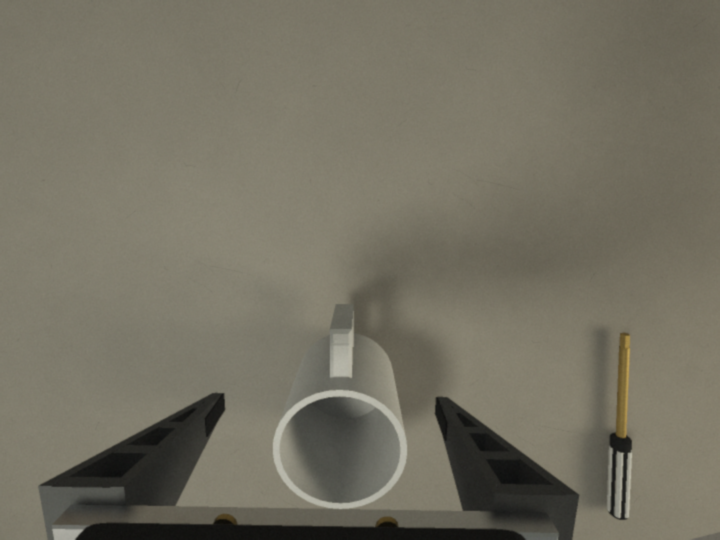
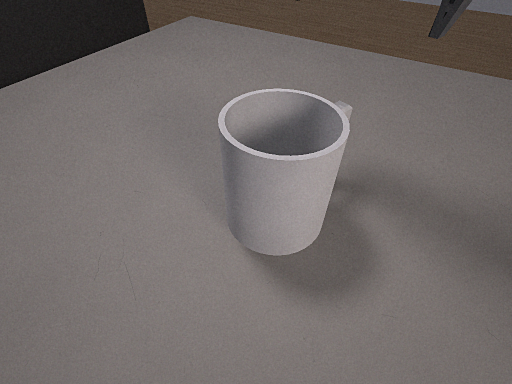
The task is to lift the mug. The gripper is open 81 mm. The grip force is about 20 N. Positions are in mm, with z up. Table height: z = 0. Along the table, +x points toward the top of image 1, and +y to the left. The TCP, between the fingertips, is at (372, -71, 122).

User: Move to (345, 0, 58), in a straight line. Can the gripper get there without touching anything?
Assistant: No
